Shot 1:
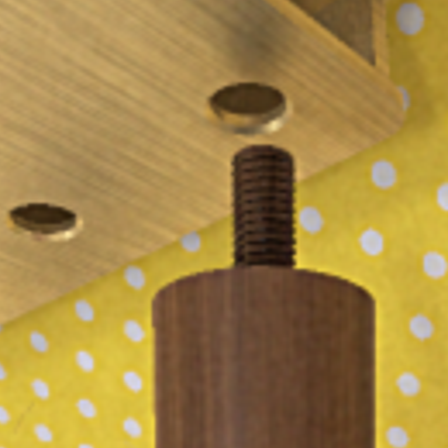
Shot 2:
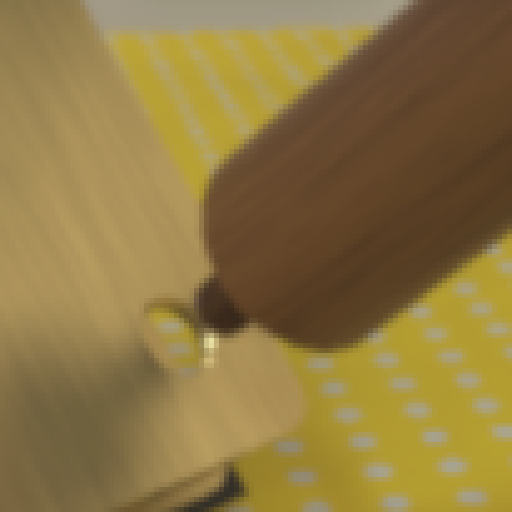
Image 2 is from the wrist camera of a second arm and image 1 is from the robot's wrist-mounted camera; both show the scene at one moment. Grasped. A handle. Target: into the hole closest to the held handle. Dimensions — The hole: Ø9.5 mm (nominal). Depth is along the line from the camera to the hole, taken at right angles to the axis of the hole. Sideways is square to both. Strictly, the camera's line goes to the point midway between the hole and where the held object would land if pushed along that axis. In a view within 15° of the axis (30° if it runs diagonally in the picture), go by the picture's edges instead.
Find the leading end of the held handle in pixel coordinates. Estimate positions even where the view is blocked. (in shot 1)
(263, 158)

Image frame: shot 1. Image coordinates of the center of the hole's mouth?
(248, 110)

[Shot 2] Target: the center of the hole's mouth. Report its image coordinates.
(178, 335)

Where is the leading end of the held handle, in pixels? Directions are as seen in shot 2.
(219, 309)

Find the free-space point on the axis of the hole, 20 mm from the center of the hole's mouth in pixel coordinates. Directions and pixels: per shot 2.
(267, 260)

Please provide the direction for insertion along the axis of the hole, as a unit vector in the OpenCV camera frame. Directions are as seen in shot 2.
[-0.59, 0.53, 0.61]

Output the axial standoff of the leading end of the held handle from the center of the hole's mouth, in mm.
7.0 mm

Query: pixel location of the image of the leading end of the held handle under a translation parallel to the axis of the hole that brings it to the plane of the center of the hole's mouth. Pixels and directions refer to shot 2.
(189, 334)

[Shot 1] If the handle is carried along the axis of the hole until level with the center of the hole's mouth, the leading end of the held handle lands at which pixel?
(261, 105)

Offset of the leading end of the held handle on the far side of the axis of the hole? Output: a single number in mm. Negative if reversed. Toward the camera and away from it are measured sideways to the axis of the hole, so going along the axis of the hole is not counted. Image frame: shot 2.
1.6

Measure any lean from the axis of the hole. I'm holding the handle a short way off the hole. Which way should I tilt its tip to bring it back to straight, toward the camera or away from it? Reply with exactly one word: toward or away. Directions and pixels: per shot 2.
toward

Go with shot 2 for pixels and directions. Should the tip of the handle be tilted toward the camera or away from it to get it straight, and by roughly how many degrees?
Toward the camera, 5.1°

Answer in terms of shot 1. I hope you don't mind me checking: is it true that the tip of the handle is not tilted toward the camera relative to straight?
No

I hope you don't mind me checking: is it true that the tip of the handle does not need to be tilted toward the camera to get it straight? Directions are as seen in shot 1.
Yes
